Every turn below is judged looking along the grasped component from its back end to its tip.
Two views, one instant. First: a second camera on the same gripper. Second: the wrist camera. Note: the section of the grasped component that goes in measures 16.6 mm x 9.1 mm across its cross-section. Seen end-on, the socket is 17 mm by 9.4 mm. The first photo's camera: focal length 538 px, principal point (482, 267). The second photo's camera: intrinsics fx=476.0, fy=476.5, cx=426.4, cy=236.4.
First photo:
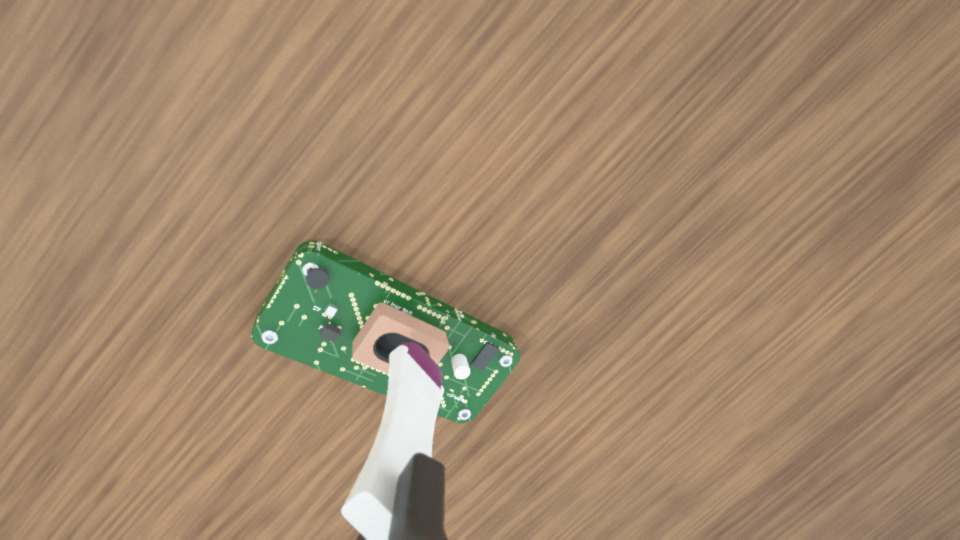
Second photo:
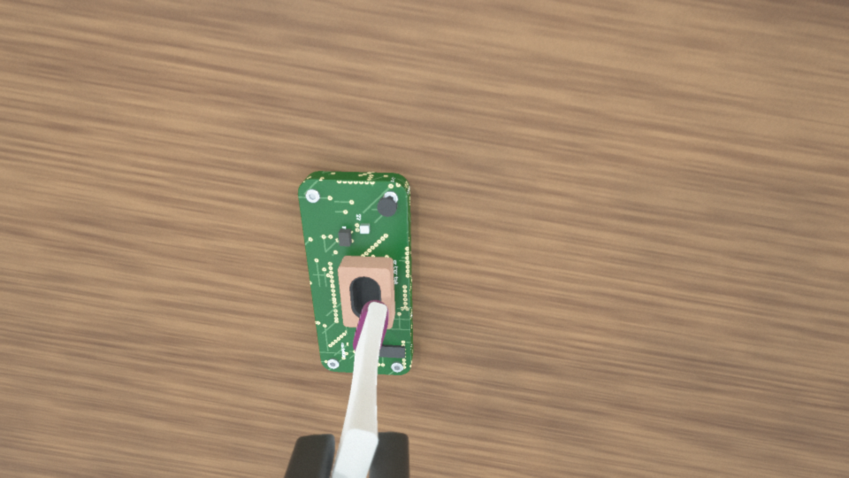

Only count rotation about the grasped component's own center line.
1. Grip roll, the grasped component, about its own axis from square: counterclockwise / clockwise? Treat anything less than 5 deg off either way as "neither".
clockwise
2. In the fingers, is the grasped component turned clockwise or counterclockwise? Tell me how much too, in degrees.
clockwise, 18 deg
